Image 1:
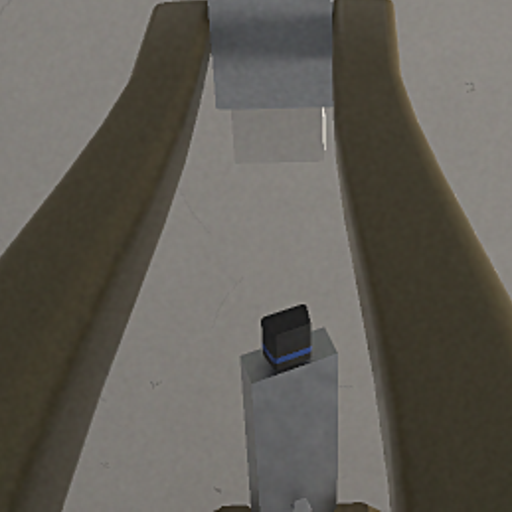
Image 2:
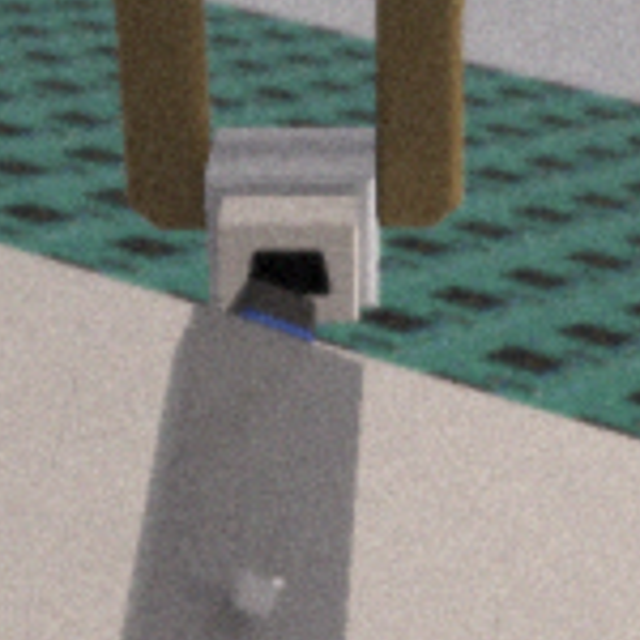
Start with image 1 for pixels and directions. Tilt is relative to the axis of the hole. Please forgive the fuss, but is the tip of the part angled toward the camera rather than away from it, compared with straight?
Yes
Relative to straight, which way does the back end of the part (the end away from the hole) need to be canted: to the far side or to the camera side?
Camera side
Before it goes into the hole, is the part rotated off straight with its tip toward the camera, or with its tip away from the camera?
It's rotated with its tip toward the camera.
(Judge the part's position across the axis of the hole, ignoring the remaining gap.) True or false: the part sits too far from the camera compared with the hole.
False
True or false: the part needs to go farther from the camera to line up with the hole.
True
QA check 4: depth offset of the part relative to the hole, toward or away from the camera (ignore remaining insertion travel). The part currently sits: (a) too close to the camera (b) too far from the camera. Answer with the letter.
a
